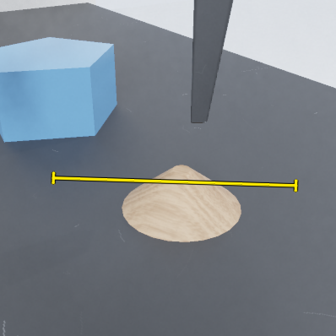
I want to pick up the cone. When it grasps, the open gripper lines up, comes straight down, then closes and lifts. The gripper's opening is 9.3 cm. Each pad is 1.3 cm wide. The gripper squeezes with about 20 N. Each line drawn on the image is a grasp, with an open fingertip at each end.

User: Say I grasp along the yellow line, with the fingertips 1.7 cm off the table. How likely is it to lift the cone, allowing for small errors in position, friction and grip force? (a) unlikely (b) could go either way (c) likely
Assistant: a
